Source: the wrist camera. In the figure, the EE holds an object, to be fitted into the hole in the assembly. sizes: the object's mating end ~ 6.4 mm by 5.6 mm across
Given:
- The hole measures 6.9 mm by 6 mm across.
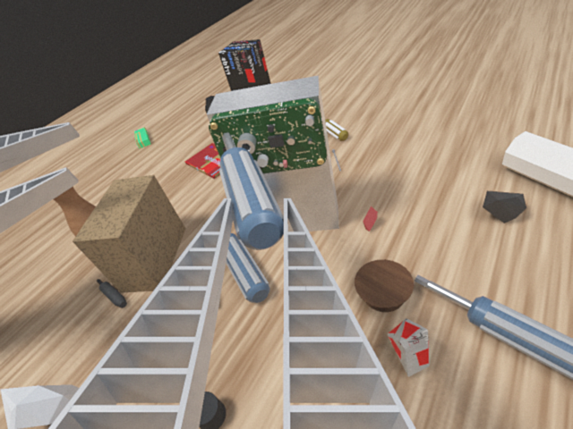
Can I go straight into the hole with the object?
No. Tilt the object's tail end 15° left and 17° to the far side, pivoting on its leading end. Twist it 12° counterclockwise, as seen from its tail end. Shift the object 15.0 mm right and 5.3 mm to the far side. Then slide it straight in.
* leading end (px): [226, 136]
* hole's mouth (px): [245, 147]
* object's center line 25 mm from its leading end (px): [232, 150]
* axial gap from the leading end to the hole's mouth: 2.5 mm
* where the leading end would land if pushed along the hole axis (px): [227, 134]
